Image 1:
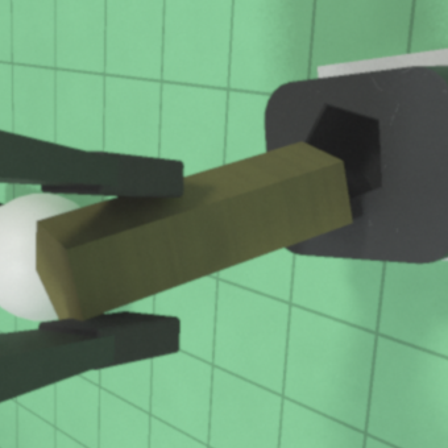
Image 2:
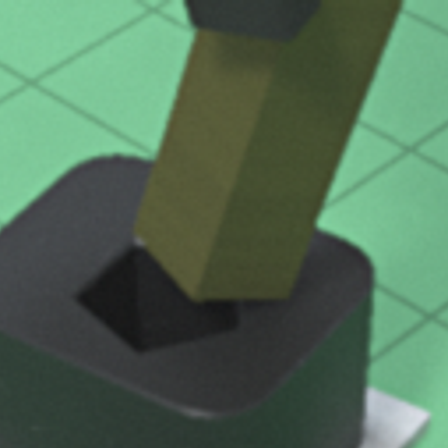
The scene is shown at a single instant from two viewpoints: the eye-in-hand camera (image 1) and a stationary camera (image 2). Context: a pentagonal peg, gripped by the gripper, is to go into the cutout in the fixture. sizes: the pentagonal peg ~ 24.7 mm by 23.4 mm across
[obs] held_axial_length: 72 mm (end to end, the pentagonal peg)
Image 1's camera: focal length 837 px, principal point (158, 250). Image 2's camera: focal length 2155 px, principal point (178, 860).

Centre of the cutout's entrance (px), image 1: (341, 155)
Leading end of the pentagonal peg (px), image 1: (319, 190)
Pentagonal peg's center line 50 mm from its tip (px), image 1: (146, 247)
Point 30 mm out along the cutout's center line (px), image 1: (261, 167)
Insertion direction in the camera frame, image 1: [0.74, -0.16, 0.65]
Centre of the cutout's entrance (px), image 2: (165, 293)
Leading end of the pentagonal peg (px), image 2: (217, 250)
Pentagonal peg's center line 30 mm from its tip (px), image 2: (279, 75)
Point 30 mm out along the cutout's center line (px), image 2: (160, 114)
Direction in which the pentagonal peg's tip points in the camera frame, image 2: [-0.27, 0.57, 0.78]
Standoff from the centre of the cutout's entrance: 4.3 mm
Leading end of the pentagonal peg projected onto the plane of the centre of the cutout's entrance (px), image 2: (217, 273)
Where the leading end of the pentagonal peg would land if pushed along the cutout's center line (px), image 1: (330, 188)
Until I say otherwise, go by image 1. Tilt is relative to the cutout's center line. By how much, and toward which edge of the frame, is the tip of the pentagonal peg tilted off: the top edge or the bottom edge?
7° toward the top edge
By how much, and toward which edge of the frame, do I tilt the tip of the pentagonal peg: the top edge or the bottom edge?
7° toward the bottom edge
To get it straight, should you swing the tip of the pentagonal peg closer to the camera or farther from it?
farther
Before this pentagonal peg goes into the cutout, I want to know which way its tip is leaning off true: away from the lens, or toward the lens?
Toward the lens
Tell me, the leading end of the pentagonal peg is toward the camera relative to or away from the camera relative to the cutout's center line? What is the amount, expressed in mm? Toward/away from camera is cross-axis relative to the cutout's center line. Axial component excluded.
Away, 4.9 mm
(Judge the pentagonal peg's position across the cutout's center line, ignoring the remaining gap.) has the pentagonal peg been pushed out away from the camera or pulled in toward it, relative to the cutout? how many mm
pushed out away from the camera, 4.9 mm
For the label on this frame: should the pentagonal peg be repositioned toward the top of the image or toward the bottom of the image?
Top
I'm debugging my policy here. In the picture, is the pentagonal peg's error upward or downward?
Downward
